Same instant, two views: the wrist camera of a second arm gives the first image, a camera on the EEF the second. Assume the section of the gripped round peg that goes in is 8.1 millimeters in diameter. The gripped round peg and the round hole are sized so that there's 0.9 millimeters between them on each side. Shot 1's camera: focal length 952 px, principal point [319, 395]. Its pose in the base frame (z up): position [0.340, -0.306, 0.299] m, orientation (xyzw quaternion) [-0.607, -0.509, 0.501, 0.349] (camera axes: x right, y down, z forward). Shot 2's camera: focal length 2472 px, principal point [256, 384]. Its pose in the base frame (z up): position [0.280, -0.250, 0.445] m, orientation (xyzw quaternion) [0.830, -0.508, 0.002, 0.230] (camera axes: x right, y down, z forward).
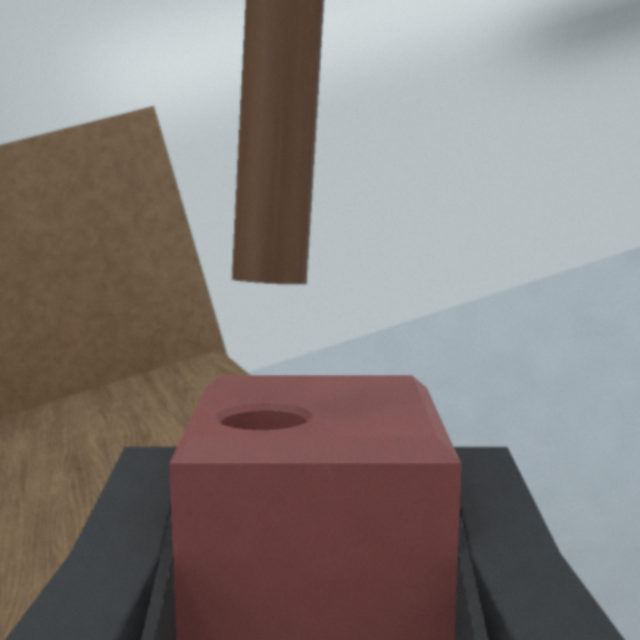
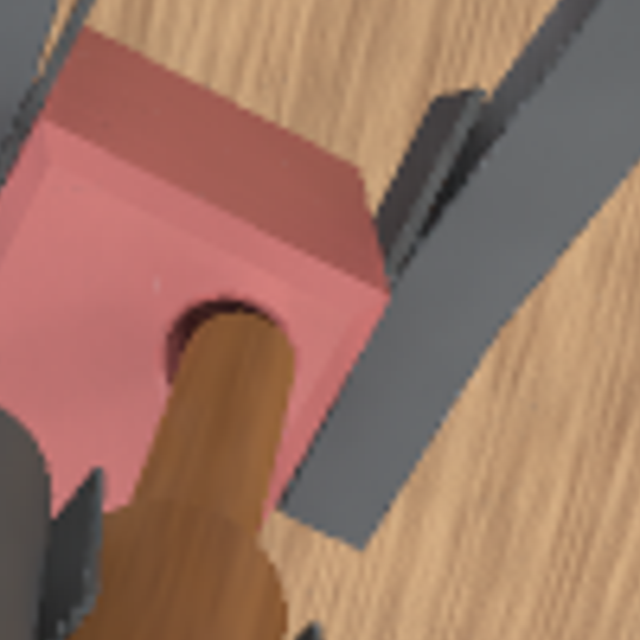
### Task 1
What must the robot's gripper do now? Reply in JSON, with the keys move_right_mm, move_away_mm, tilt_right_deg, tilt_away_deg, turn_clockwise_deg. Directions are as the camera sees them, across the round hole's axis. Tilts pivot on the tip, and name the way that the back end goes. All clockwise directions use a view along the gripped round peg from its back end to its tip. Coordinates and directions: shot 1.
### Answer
{"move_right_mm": -0.8, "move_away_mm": 4.4, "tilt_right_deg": -4, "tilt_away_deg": -5, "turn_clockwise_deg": 0}
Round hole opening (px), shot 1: [263, 416]
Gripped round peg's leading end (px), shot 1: [269, 281]
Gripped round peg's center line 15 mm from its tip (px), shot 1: [277, 136]
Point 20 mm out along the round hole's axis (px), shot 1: [261, 240]
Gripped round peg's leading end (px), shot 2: [239, 365]
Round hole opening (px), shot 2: [225, 361]
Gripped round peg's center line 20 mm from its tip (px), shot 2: [209, 467]
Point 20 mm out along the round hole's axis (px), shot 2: [224, 440]
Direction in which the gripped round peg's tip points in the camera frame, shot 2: [0.09, -0.33, 0.94]
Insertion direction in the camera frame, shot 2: [-0.01, -0.29, 0.96]
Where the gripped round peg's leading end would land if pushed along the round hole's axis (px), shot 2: [239, 307]
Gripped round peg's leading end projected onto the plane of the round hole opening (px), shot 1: [271, 426]
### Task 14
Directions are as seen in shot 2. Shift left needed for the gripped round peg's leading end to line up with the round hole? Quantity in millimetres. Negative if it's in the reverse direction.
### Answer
1
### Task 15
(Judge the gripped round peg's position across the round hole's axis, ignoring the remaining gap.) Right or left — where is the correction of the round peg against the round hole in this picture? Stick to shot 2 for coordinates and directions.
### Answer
Left
